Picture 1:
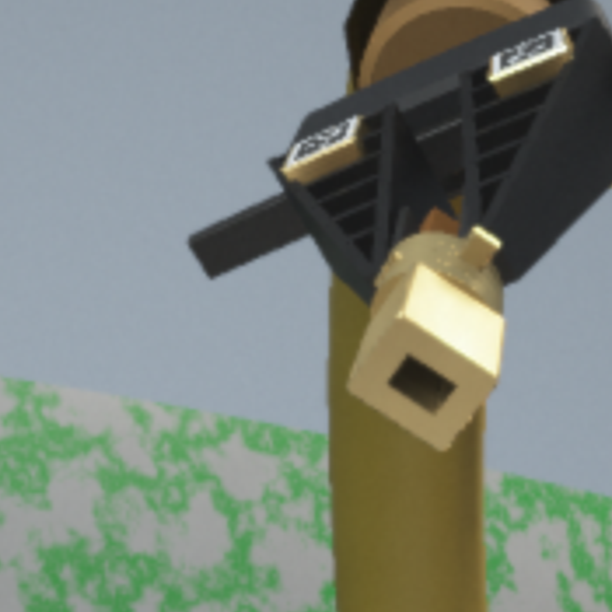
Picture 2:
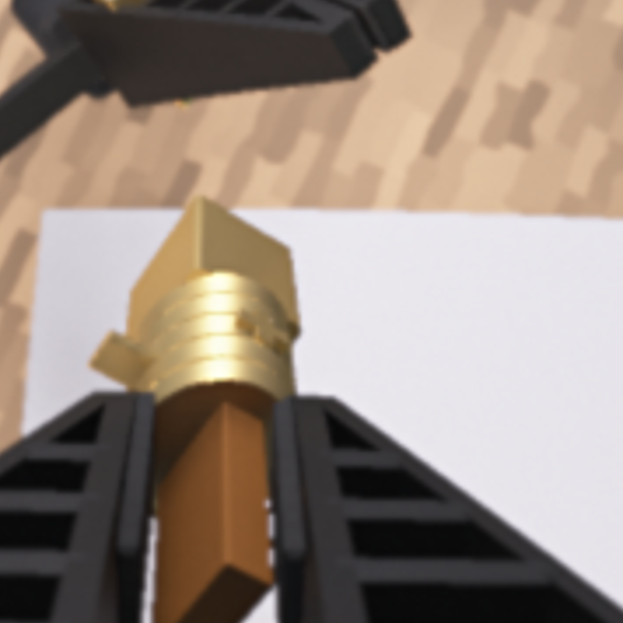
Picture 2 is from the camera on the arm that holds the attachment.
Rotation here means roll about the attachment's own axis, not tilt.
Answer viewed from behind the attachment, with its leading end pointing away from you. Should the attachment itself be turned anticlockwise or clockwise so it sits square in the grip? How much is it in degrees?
31.5° anticlockwise

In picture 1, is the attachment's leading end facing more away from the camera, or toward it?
Toward

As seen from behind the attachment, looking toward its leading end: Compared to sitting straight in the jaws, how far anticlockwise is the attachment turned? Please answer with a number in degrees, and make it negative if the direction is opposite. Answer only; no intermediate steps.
-31.5

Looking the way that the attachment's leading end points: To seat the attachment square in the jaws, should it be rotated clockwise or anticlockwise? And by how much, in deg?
31.5° anticlockwise
